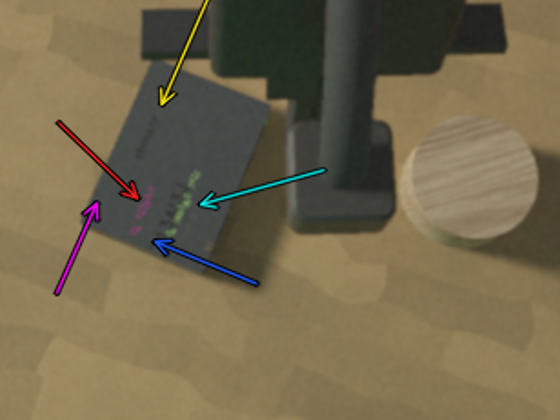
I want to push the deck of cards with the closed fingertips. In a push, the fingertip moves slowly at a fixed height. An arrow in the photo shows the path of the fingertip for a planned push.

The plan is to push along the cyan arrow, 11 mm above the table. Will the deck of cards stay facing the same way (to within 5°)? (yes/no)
no
